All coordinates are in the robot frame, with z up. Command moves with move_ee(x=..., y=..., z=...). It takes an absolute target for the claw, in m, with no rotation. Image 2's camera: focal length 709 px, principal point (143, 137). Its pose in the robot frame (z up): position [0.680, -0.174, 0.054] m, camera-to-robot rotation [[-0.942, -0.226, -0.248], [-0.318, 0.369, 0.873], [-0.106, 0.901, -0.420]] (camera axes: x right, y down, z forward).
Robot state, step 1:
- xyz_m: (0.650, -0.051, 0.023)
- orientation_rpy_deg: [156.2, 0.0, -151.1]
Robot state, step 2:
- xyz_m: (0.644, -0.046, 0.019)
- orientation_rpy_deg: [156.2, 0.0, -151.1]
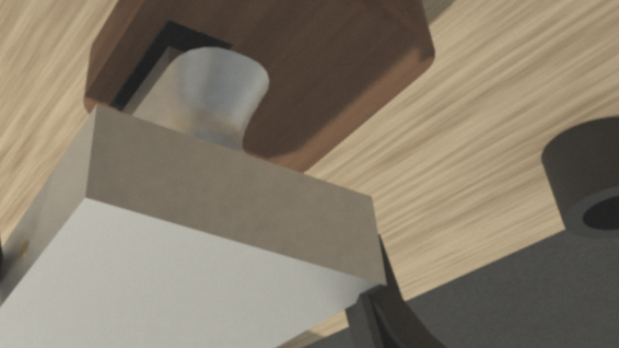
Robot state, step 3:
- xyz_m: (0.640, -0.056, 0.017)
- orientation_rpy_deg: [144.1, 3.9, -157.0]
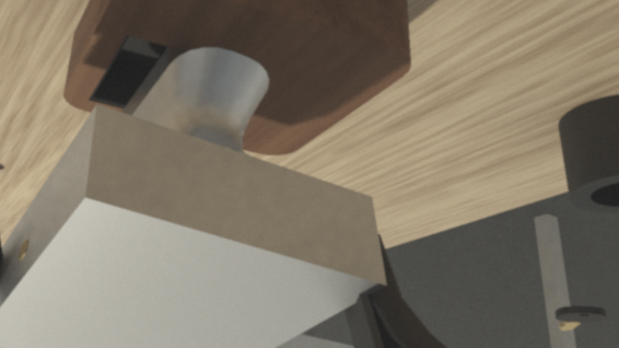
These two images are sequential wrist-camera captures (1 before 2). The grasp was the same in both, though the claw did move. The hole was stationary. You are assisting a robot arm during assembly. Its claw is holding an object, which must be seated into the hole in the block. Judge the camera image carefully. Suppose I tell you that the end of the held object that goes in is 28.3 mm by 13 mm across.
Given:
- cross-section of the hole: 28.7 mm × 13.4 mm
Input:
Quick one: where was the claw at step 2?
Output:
(0.644, -0.046, 0.019)
